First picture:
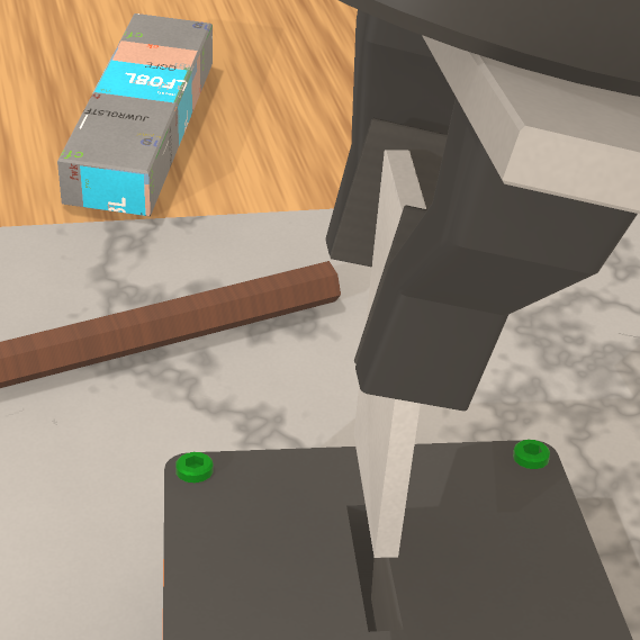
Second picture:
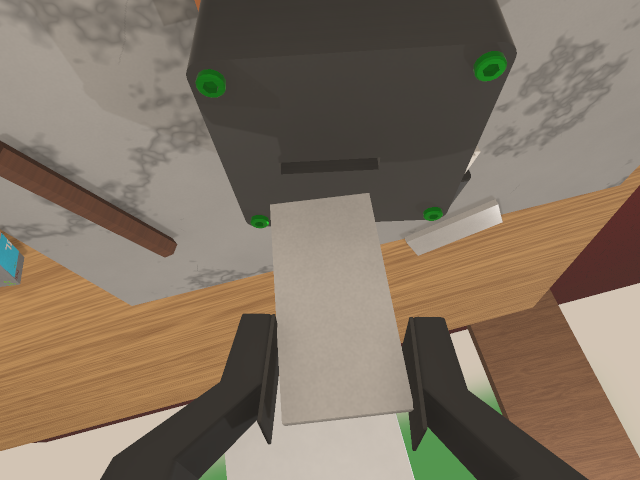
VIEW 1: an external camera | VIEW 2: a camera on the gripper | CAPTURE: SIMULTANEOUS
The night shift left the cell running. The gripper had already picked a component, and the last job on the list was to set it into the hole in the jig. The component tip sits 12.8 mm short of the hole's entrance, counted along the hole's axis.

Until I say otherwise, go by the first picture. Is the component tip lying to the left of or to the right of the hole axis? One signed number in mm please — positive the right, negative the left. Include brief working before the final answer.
Leading end at [374, 493], hole at [373, 564]
Gap along the axis ≈ 12.8 mm
Pushed straight in, it lands at [370, 551]
Its miss has a component of 3.8 px to the left
Scale that way ≈ 5.86 px/mm
Offset = 3.8 / 5.86 = 0.6 mm
Answer: -0.6
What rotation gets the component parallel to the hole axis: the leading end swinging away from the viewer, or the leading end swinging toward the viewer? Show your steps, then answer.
Leading end at [374, 493]
50 mm back along its center line: [405, 245]
If it were straight, that would be at [393, 229]
The difference has a component of 13.2 px toward the viewer
At about 3.29 px/mm, that's 13.2 / 3.29 = 4.0 mm
Its tail end leans asin(4.0 / 50) = 5° that way, so its leading end points away from the viewer
Answer: Toward
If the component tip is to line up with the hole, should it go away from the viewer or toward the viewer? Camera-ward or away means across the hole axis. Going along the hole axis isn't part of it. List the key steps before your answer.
The first picture: leading end at [374, 493], hole at [373, 564]
The second picture: leading end at [319, 201], hole at [329, 166]
Let g be the gap along the axis, d the offset away from the first picture's camera, and s the offset to the right in the first picture
s ≈ -0.6 mm
In the first picture it looks 11.5 mm out along the axis: 0.73 g + 0.68 d = 11.5
In the second picture it looks -3.2 mm across the axis (right is positive): -0.98 d + 0.18 s = -3.2
Solving: g = 12.8 mm, d = 3.2 mm
Answer: Toward
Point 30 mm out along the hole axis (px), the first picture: [383, 422]
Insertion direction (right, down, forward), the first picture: [-0.05, 0.86, 0.51]
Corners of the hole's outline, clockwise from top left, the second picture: [278, 162], [380, 157], [378, 169], [280, 174]
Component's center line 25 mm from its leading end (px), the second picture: [330, 280]
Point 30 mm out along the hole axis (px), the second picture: [333, 254]
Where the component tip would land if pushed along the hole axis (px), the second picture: [318, 166]
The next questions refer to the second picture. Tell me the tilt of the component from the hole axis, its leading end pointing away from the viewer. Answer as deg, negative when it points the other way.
1
